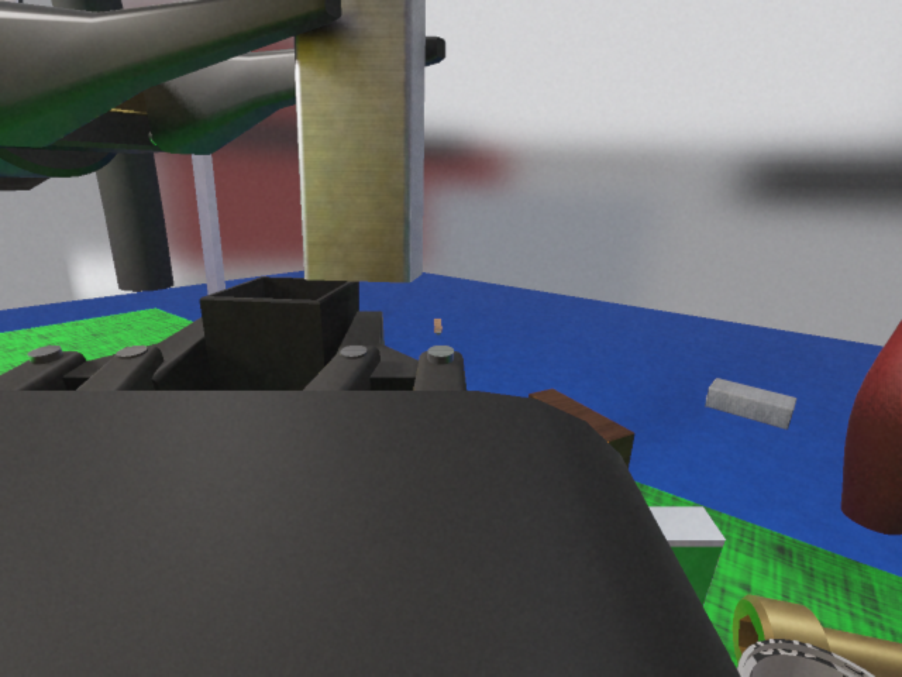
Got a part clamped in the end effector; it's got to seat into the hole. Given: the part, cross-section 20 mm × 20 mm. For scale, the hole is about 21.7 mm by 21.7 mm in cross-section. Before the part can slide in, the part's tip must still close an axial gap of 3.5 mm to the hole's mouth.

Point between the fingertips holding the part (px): (395, 28)
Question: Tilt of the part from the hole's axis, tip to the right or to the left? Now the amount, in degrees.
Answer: Left, 2 deg
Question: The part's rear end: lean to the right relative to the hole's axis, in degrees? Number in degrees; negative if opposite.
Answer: 2
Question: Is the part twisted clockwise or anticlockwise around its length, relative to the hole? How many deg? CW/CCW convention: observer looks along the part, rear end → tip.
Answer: Anticlockwise, 2 deg
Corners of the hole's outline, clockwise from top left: (208, 296), (263, 277), (350, 280), (315, 300)
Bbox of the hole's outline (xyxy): [208, 277, 350, 300]
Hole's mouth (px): (286, 287)
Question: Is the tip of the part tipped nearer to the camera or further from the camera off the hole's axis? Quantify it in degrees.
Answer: Nearer, 4 deg
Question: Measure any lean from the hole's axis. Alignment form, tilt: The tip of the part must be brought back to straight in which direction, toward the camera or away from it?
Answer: The tip must be brought back 4° away from the camera.
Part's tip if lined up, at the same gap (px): (284, 271)
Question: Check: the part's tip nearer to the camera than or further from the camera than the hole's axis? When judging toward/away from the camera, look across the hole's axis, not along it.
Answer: Nearer
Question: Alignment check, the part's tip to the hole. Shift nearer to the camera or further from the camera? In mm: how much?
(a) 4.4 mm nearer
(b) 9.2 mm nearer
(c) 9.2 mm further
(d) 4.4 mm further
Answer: c
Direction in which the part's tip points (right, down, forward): [-0.02, 0.97, 0.22]
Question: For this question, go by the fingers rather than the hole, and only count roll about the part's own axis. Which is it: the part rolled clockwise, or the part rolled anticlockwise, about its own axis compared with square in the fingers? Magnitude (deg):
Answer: Anticlockwise, 29 deg
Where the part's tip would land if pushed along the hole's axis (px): (369, 292)
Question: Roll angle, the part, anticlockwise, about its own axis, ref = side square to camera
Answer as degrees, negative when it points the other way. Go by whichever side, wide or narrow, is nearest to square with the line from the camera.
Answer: -14
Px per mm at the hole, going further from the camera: 0.9
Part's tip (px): (368, 276)
